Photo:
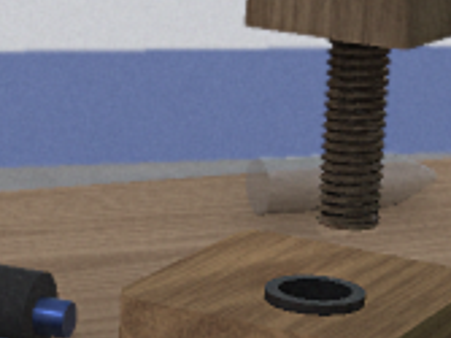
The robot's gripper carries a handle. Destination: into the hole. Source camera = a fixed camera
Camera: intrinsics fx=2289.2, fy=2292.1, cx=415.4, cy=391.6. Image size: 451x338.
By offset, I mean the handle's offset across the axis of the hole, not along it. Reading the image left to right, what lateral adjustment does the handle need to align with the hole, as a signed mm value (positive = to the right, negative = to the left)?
-3.4 mm
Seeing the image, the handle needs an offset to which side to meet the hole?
The left
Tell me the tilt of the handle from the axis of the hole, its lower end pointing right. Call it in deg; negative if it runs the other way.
0
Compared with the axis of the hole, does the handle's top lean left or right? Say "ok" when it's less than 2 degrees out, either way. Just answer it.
ok
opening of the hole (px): (315, 289)
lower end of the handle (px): (347, 223)
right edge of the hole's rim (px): (352, 292)
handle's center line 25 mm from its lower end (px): (361, 19)
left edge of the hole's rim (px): (278, 286)
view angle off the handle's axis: 76 degrees
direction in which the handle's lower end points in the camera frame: [-0.07, 0.95, 0.31]
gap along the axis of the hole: 8.7 mm
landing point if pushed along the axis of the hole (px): (342, 291)
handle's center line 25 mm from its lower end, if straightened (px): (363, 20)
